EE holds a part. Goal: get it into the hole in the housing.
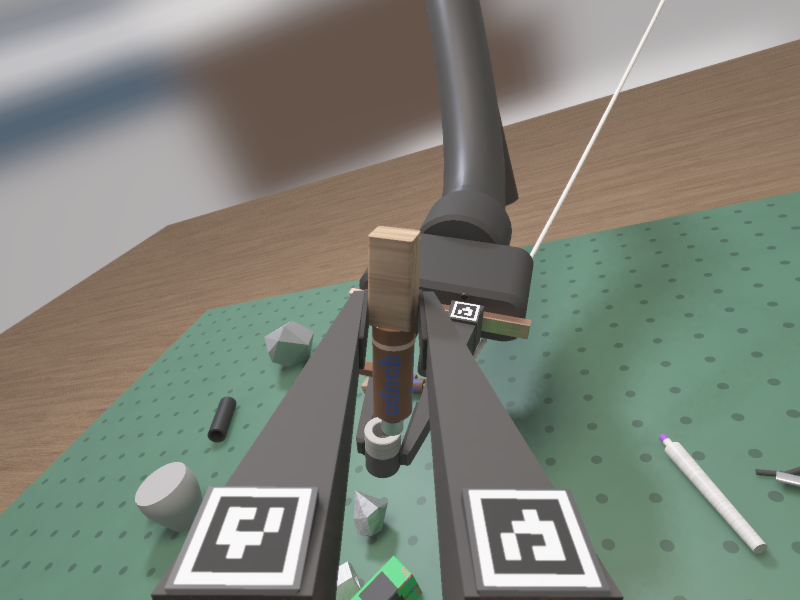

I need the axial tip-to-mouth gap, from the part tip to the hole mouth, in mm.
30 mm
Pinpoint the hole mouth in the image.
(382,429)
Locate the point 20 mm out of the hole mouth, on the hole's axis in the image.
(382,397)
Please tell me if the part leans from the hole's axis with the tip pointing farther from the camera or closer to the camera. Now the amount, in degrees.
closer, 5 degrees
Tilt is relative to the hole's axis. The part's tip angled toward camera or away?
toward
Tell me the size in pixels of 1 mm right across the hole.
2.2
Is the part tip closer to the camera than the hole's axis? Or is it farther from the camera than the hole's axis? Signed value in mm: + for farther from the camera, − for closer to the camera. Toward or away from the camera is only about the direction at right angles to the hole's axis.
-27
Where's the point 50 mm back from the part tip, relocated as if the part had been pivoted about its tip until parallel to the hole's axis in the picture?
(394,319)
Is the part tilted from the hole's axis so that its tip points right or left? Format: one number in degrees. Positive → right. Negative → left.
0
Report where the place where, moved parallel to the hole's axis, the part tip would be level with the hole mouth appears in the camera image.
(391,479)
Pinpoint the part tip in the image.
(392,428)
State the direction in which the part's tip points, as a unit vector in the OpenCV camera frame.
[-0.02, 0.89, 0.46]
